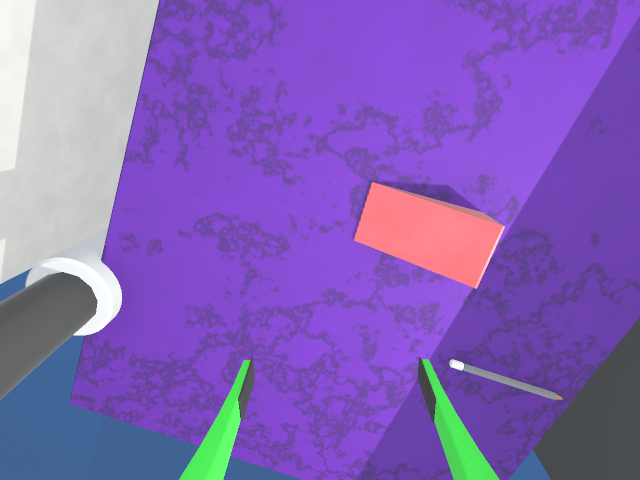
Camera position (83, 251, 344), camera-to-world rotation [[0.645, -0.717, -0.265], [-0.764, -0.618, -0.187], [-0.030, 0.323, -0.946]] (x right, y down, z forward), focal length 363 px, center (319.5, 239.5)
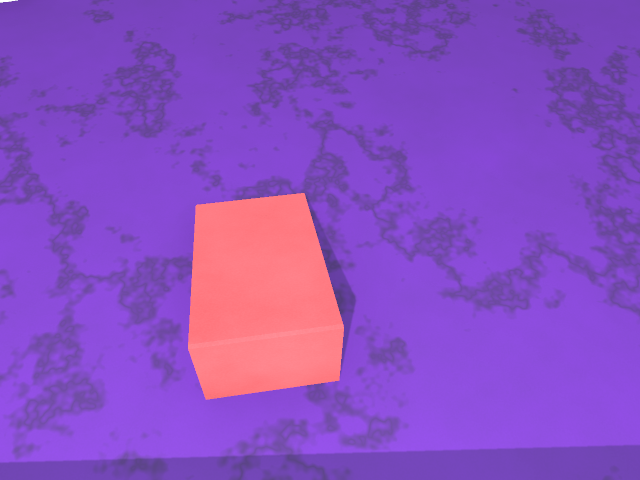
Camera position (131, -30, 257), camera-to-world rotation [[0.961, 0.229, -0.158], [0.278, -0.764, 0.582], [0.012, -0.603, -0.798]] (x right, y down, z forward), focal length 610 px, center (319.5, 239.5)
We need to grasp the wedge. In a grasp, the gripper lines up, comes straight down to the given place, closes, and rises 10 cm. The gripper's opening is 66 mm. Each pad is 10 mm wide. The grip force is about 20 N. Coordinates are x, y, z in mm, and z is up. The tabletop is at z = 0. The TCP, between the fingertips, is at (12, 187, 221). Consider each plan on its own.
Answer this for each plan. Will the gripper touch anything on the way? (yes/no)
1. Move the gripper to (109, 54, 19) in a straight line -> yes
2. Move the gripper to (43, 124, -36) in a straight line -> yes
